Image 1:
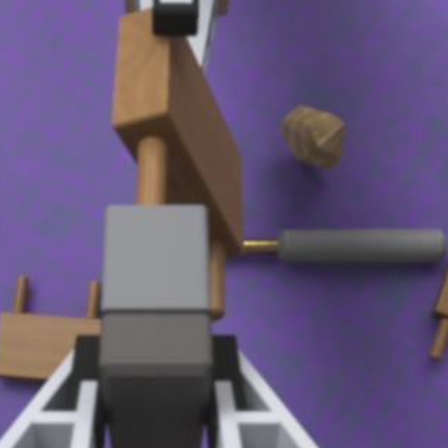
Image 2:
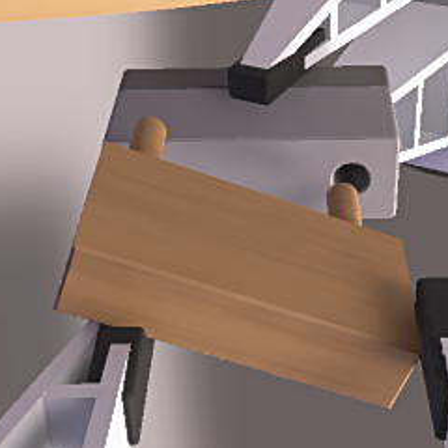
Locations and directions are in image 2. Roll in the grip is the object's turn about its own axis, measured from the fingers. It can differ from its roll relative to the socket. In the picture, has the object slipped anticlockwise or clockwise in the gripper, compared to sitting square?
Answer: clockwise

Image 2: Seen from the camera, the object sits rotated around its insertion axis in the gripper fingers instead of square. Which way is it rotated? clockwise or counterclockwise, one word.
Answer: clockwise

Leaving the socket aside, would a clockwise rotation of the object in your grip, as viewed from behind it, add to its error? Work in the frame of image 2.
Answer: Yes

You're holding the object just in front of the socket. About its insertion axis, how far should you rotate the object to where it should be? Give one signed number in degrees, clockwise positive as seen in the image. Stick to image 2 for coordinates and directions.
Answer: -22°

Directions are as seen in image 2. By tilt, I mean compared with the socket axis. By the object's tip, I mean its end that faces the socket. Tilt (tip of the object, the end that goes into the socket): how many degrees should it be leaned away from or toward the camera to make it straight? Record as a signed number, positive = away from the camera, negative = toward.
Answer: -2°

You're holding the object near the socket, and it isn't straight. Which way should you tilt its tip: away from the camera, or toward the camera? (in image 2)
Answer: toward

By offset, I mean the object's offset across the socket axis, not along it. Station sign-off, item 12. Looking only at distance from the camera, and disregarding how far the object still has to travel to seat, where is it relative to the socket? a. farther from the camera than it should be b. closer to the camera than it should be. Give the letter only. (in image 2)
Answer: b

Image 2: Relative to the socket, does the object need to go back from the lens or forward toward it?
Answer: Back from the lens, 4.5 mm.

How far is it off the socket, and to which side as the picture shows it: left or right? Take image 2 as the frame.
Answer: 0.8 mm to the left

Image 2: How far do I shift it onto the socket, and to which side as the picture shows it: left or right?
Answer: 0.8 mm to the right
